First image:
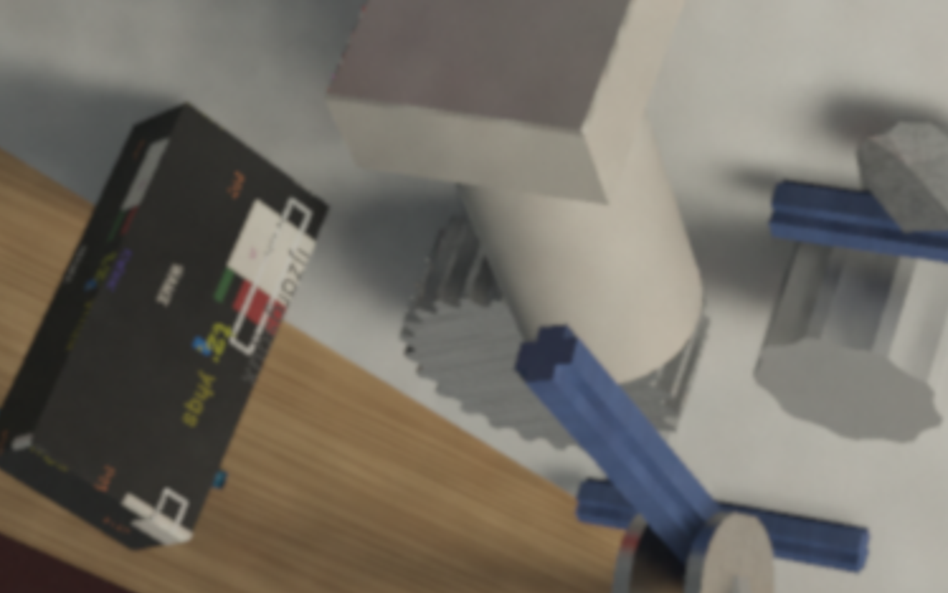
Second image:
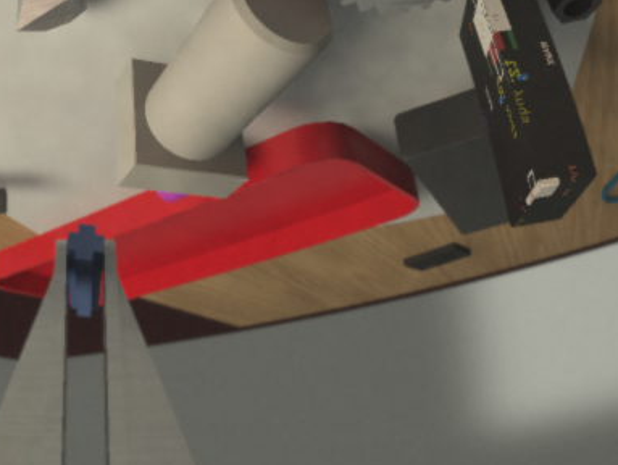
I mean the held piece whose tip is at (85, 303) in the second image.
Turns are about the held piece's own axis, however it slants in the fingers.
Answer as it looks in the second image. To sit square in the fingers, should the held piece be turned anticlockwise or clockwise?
Anticlockwise
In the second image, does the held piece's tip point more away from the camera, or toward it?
Away
